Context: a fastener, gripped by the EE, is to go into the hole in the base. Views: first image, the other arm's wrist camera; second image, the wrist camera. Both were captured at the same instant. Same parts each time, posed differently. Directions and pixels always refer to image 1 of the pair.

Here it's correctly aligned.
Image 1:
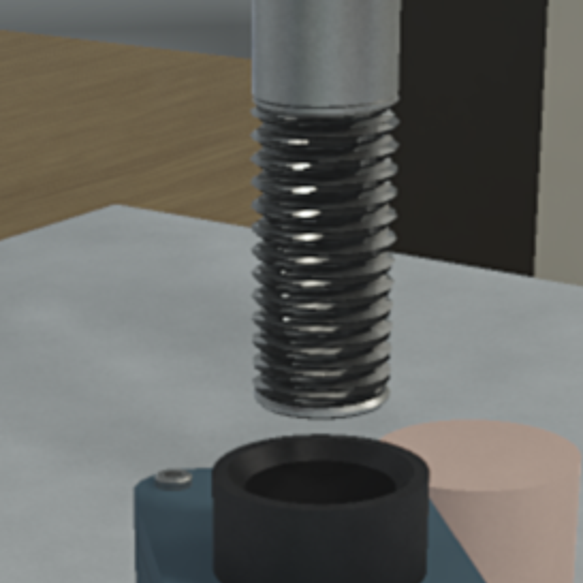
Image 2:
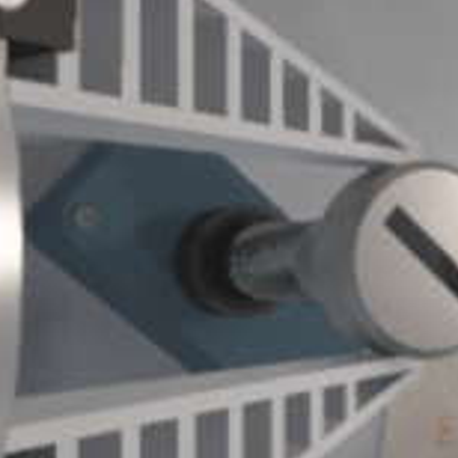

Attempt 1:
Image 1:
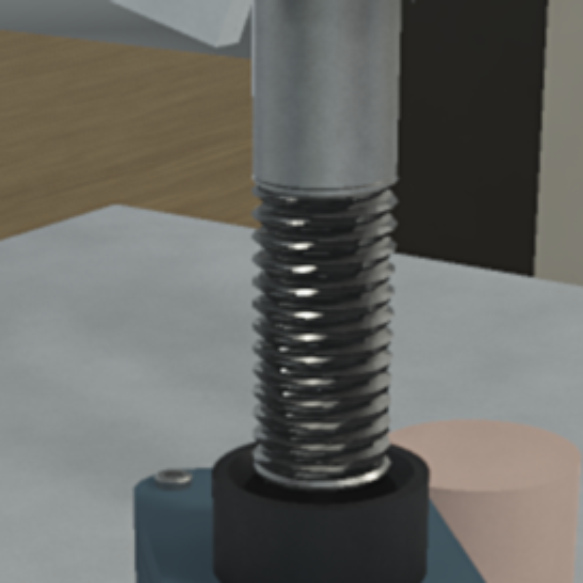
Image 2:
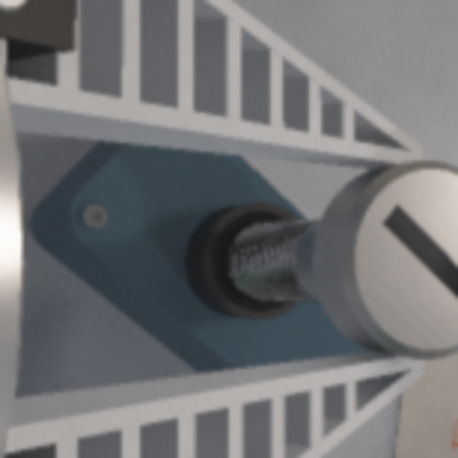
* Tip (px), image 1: (321, 469)
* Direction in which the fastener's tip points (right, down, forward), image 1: [0.04, 0.91, 0.41]

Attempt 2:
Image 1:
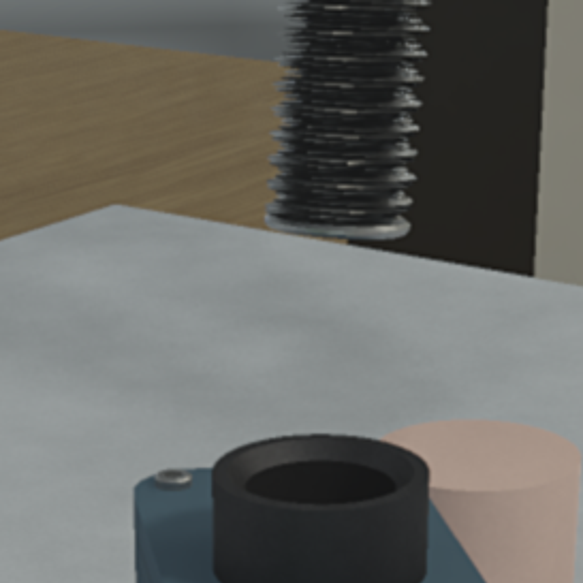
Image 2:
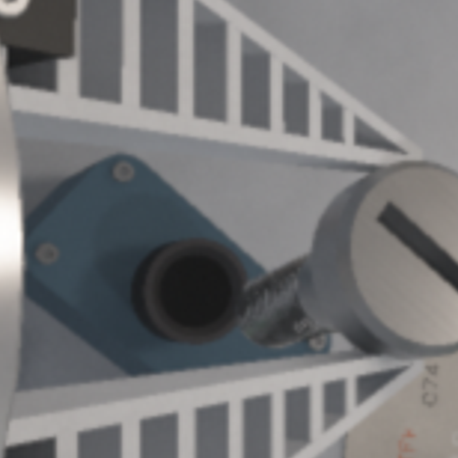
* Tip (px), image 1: (336, 229)
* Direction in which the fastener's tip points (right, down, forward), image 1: [-0.04, 0.95, 0.30]
